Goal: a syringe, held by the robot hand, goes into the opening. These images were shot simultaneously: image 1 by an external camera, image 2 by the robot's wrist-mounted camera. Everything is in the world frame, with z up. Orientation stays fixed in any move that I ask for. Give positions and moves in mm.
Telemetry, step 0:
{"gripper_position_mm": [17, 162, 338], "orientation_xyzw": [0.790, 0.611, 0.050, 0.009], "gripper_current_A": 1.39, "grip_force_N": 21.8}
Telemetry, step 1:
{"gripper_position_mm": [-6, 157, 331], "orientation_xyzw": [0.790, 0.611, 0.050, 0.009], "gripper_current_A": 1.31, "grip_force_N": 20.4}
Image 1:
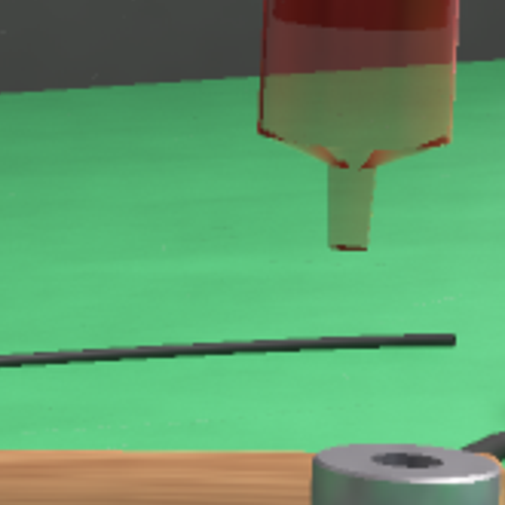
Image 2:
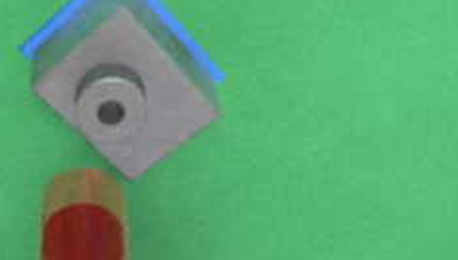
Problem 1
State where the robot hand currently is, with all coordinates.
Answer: [-6, 157, 331]

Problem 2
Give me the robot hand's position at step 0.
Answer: [17, 162, 338]
